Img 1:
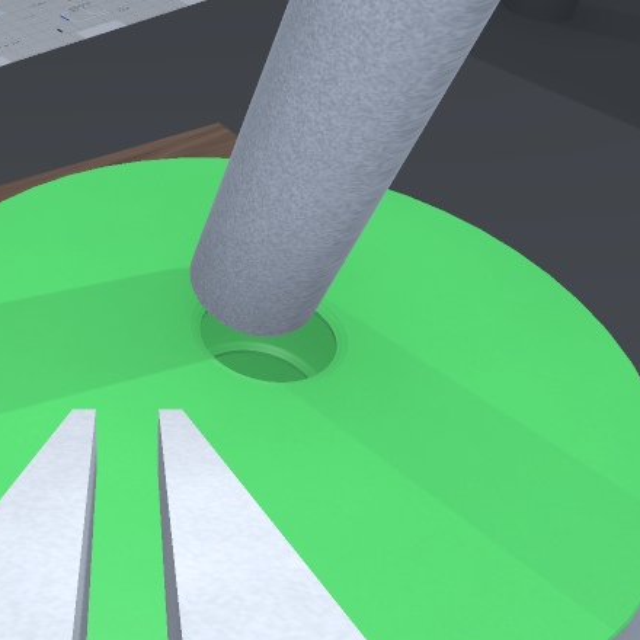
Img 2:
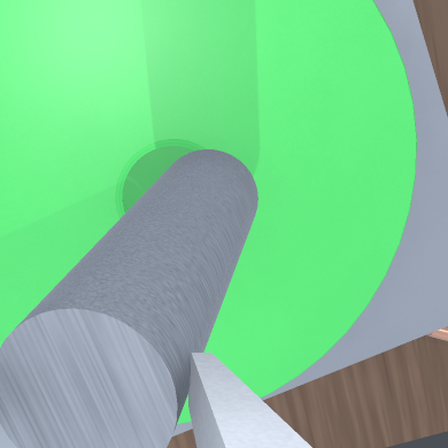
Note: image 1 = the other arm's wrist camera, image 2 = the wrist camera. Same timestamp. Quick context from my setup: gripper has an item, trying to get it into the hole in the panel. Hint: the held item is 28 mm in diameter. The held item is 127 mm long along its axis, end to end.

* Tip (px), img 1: [254, 281]
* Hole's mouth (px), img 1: [269, 331]
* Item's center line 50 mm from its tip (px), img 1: [342, 97]
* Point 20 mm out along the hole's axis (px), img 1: [287, 252]
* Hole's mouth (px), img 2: [172, 196]
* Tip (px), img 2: [207, 199]
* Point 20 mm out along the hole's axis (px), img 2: [178, 211]
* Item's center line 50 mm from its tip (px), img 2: [176, 249]
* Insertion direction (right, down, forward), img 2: [0.00, -0.35, 0.94]
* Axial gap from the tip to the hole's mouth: 5.8 mm
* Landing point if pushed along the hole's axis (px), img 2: [205, 195]
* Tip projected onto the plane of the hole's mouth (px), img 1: [250, 303]

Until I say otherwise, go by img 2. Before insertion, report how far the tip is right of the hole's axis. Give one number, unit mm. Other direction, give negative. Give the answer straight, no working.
+9.5

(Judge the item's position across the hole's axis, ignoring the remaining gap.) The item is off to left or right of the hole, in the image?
Right

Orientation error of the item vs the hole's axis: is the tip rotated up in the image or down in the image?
Up

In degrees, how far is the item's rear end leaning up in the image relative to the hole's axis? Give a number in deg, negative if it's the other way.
-2

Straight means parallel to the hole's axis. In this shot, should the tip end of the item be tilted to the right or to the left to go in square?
It should be tilted to the left.

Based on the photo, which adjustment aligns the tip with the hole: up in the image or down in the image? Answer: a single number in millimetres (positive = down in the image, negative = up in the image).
+0.4

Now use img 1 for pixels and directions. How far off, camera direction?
8.0 mm too far from the camera.

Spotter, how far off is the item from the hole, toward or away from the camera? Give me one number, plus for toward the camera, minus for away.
-8.0 mm
